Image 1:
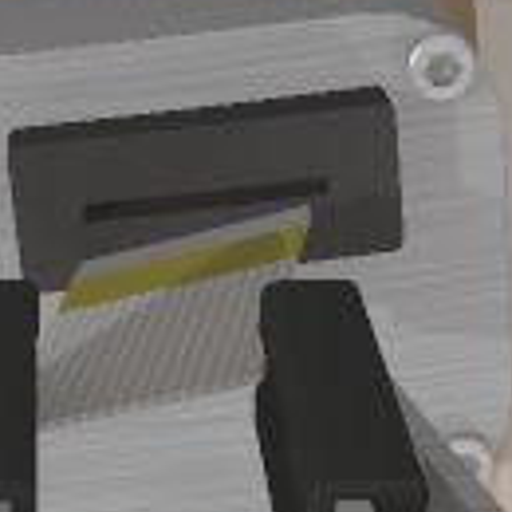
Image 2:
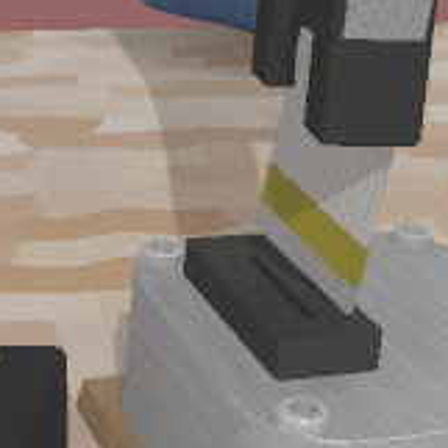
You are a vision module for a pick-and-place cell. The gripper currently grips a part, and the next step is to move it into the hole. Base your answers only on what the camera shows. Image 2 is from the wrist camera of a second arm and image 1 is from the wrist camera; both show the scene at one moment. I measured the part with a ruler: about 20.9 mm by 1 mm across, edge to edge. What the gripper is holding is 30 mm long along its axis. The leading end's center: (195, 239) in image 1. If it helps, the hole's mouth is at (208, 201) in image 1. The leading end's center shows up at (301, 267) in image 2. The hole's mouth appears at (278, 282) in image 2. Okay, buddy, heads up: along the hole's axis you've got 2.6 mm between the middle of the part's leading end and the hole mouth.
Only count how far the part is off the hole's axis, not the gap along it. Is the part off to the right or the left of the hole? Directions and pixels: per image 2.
It's off to the right.
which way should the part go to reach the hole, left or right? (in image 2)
left
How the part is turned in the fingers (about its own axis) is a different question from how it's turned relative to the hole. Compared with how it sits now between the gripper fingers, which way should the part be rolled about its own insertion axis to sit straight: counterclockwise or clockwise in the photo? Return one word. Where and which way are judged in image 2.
clockwise
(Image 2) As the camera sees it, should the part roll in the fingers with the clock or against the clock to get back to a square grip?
with the clock
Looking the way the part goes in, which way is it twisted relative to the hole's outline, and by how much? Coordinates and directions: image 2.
Counterclockwise, 13.6°
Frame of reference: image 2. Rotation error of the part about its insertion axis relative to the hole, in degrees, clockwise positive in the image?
-13.6
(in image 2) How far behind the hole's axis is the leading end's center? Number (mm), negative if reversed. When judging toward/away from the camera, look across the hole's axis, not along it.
-0.4
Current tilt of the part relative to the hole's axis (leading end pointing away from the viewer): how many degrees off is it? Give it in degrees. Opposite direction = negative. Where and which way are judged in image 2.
11.8
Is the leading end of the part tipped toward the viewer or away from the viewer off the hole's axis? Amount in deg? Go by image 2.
Away, 11.8°
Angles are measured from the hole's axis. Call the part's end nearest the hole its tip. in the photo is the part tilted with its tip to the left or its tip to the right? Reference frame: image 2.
left
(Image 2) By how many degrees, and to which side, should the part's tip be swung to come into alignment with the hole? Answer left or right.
6.7 degrees, right
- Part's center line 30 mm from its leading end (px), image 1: (127, 408)
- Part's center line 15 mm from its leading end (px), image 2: (326, 169)
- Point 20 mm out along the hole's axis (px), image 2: (293, 136)
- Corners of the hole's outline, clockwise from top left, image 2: (242, 252), (253, 251), (318, 315), (306, 316)
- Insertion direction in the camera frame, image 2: [-0.10, 0.98, 0.16]
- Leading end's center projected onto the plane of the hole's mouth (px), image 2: (299, 285)
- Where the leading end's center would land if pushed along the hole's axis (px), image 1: (193, 228)
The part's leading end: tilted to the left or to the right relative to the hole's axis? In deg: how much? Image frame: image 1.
Right, 13.6°
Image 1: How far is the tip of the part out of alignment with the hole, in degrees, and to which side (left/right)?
13.6 degrees, right
